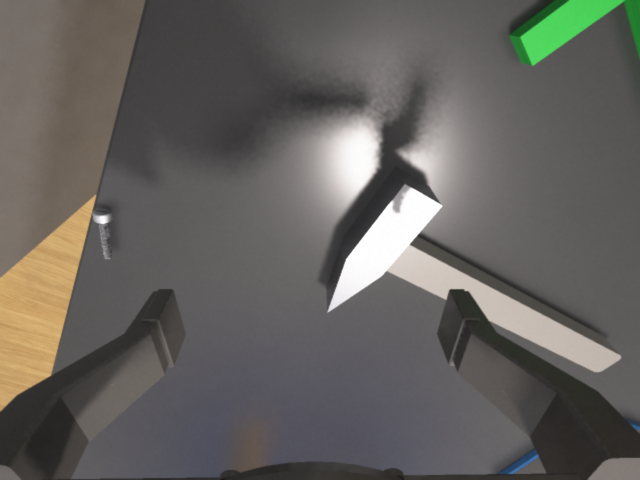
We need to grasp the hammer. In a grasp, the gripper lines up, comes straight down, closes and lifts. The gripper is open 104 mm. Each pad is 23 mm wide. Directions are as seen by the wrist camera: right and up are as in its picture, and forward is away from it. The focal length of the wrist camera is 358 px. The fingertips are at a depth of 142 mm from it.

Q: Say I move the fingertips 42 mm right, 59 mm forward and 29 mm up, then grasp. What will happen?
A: It's held firmly, and lifts cleanly.
